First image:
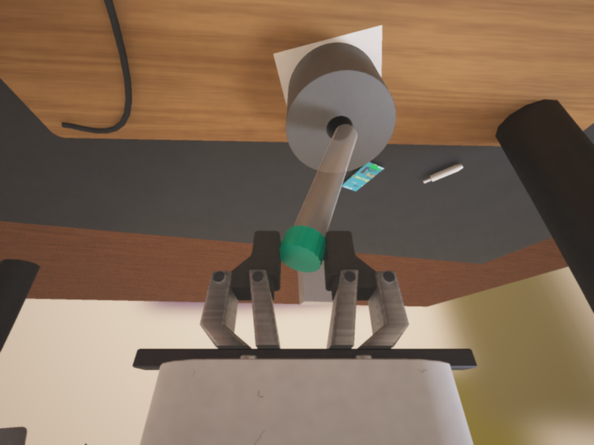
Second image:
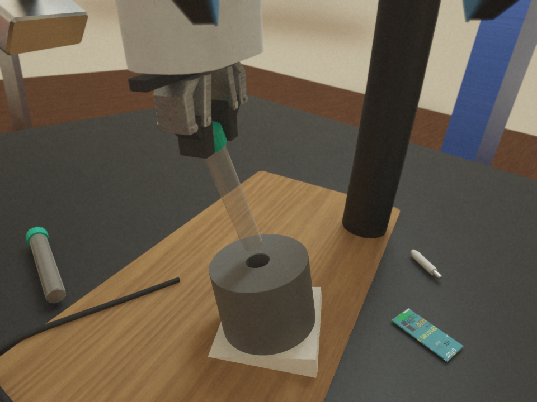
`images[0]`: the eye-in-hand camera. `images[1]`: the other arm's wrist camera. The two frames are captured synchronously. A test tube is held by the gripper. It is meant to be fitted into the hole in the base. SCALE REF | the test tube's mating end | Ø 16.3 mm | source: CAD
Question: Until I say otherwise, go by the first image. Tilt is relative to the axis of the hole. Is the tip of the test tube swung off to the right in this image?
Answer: Yes.

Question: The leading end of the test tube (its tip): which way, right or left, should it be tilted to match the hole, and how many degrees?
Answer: Left, 17°

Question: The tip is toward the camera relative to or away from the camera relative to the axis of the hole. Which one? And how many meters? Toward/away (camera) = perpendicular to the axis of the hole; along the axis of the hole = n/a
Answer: Toward, 0.0022 m

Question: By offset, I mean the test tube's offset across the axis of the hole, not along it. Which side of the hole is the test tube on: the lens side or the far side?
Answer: the lens side

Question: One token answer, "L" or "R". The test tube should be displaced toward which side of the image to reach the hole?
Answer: L
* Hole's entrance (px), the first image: (339, 128)
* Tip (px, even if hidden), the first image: (346, 134)
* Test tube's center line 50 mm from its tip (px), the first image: (330, 176)
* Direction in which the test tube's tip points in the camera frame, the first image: [0.31, -0.71, 0.63]
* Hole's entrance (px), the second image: (257, 260)
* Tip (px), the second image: (252, 243)
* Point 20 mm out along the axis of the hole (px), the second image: (253, 239)
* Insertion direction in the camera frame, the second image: [0.14, 0.89, 0.43]
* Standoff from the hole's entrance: 0.0139 m
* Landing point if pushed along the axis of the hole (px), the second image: (255, 258)
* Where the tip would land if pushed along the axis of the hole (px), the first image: (343, 124)

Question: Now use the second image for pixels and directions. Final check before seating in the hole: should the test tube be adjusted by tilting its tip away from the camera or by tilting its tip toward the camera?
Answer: It should be adjusted by tilting its tip 16° toward the camera.

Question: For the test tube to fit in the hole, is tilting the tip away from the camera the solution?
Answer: No
